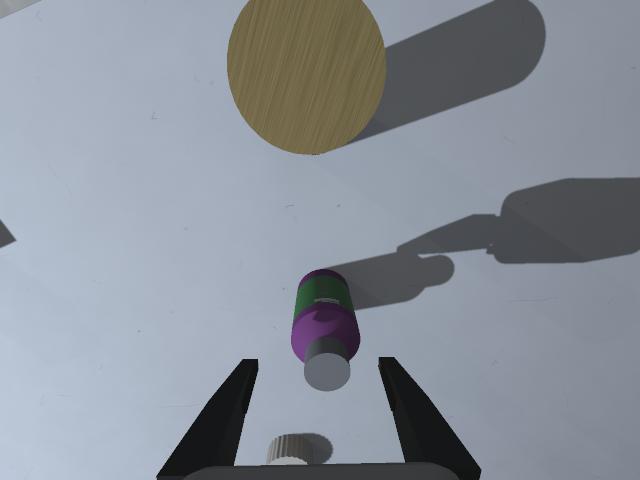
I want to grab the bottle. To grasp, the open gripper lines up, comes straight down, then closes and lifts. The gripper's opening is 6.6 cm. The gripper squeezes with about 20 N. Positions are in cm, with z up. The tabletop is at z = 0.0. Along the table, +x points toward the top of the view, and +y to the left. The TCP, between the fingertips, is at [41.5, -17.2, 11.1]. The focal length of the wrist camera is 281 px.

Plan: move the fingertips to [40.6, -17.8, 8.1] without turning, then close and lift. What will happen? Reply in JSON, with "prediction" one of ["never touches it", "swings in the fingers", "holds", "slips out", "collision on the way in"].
{"prediction": "holds"}

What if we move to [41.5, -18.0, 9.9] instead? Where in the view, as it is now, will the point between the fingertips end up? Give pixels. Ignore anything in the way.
[332, 348]

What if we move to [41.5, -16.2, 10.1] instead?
[301, 351]

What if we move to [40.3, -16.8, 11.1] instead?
[311, 379]
